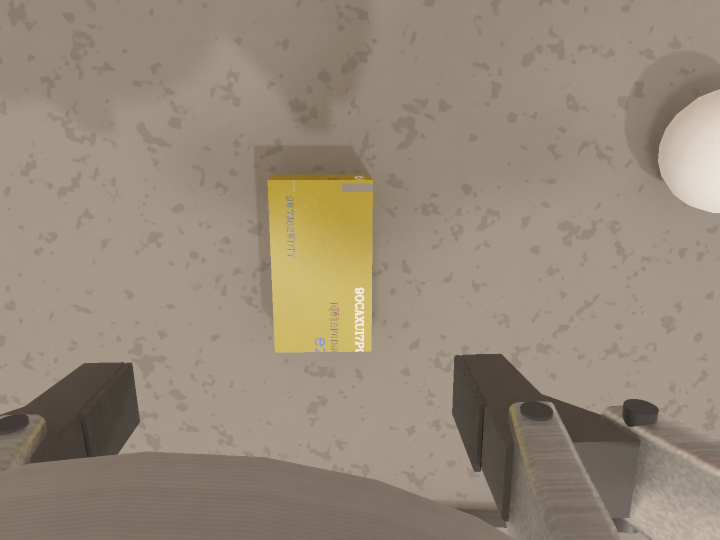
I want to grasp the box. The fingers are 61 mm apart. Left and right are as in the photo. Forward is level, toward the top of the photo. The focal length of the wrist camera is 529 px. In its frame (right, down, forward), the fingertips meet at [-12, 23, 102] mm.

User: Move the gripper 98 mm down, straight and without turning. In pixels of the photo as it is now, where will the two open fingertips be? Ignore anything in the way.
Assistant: [236, 264] and [400, 261]

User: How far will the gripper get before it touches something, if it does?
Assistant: All the way

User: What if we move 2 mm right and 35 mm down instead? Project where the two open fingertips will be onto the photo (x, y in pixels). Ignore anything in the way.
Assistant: [195, 326] and [433, 321]

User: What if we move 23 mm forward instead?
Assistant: [123, 279] and [458, 273]

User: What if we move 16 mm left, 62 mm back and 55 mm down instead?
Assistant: [173, 483] and [362, 478]
